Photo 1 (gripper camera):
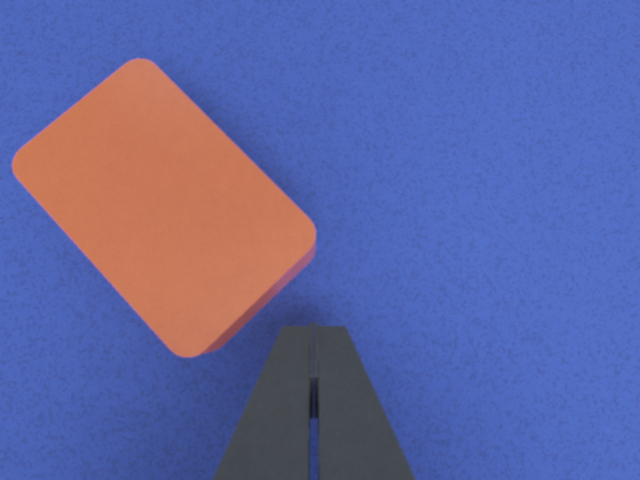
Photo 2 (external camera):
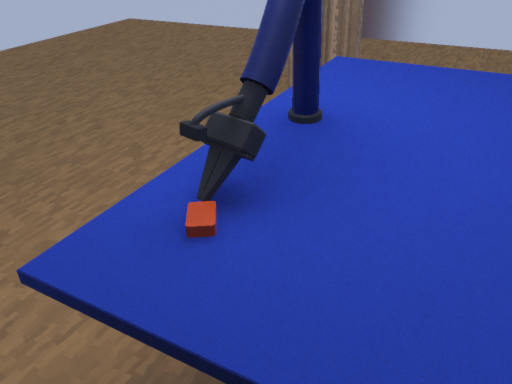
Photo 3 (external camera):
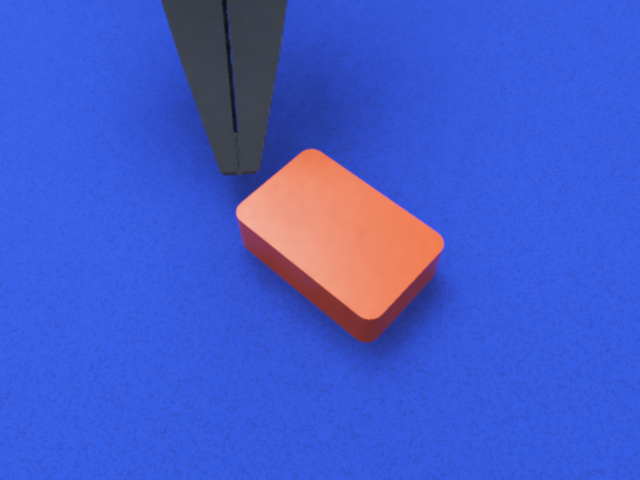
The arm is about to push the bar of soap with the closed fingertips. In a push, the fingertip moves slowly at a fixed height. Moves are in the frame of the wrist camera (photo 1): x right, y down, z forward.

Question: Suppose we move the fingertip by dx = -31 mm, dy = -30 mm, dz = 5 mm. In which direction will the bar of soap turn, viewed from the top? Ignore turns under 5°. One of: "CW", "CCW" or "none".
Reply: none

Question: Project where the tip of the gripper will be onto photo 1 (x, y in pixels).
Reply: (209, 234)

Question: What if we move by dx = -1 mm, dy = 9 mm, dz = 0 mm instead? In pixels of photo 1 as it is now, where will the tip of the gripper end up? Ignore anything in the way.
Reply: (310, 373)

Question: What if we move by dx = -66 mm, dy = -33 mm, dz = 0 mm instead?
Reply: (77, 227)
